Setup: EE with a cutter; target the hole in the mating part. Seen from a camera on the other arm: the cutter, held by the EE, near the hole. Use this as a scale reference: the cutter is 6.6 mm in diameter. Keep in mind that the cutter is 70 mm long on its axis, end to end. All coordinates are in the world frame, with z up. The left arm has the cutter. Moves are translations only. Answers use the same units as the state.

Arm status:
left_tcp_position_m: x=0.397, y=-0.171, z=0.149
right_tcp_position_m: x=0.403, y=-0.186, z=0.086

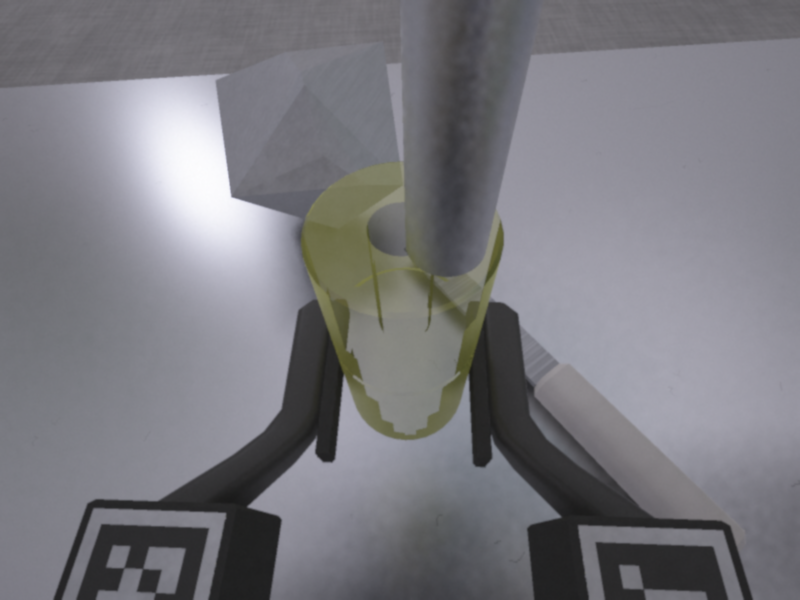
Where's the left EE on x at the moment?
0.397
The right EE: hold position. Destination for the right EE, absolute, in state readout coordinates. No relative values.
x=0.403, y=-0.186, z=0.086
